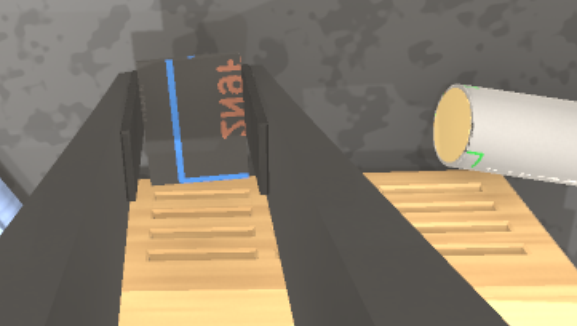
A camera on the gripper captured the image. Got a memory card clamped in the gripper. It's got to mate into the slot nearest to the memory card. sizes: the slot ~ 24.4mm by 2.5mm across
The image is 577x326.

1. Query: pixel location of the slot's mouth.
(201, 212)
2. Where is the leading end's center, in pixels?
(199, 180)
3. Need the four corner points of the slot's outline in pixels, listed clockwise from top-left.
(154, 210), (250, 208), (250, 214), (153, 217)
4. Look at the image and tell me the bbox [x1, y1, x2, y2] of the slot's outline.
[153, 208, 250, 217]
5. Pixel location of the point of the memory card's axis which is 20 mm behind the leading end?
(192, 105)
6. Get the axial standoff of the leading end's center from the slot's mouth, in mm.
9.6
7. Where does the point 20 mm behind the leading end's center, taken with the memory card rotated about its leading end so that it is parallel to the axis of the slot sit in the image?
(195, 108)
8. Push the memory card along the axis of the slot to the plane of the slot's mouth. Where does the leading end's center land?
(201, 212)
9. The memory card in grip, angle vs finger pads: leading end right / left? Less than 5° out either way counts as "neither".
neither
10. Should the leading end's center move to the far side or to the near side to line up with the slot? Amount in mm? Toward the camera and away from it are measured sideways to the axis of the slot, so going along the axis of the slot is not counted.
0.2 mm to the near side
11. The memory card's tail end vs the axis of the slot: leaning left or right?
left
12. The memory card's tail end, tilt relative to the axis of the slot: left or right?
left
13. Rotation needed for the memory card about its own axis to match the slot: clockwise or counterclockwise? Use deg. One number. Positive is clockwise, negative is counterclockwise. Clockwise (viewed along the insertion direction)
3
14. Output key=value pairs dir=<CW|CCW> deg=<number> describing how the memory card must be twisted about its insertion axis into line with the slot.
dir=CW deg=3
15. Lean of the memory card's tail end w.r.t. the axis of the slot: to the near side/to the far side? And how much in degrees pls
5° to the far side
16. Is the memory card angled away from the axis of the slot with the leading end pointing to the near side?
yes
